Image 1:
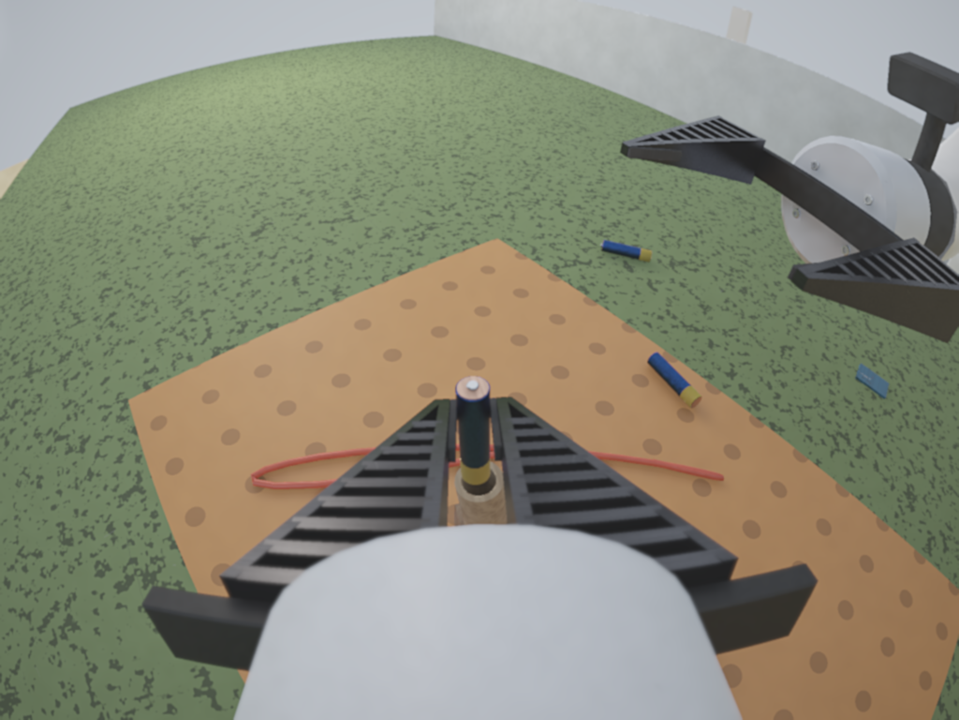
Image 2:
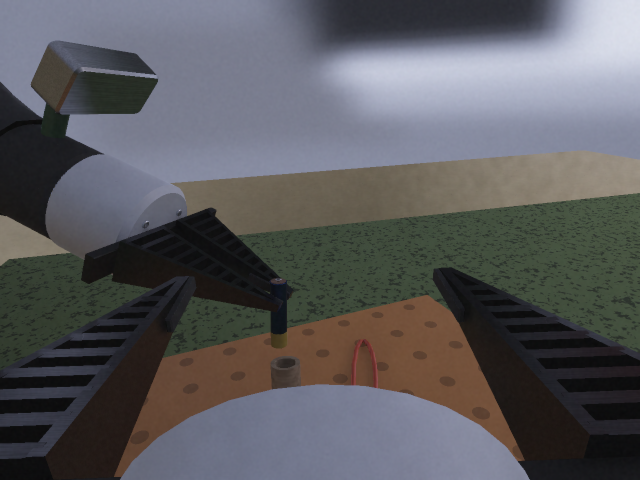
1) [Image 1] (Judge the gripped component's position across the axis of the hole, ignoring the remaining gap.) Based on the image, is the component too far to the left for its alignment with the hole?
Yes

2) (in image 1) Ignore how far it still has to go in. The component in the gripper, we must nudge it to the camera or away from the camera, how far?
Away from the camera, 4 mm.

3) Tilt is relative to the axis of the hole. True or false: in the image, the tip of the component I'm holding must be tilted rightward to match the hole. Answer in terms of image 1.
True

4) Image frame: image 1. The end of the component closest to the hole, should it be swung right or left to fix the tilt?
It should be swung right.

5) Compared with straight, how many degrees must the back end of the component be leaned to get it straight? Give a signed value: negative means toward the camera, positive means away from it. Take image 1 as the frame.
-3.4°
